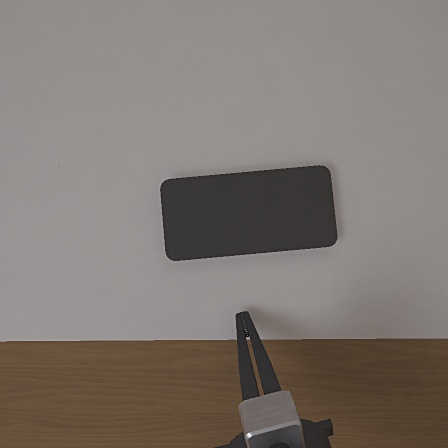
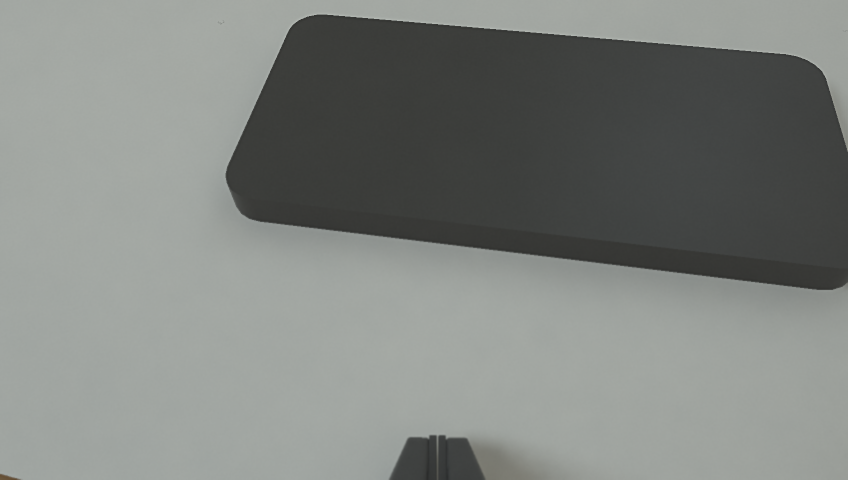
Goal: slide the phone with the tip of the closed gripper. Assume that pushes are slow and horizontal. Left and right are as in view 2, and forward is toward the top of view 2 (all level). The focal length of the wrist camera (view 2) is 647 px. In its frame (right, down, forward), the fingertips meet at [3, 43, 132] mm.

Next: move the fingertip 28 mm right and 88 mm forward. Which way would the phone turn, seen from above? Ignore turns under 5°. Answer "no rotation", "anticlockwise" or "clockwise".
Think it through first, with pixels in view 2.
The push goes from [437, 452] to [533, 140].
In view 2, it goes mostly up.
The center of mass is at [538, 133].
The push's line passes through the center of mass.
Pushing up, through the center of mass, slides it with almost no turn.
Answer: no rotation

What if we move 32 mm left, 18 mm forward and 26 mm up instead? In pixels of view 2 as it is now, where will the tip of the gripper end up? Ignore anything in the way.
[266, 313]

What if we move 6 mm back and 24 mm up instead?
[438, 441]

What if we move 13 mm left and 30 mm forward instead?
[378, 322]

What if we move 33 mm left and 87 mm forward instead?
[316, 144]
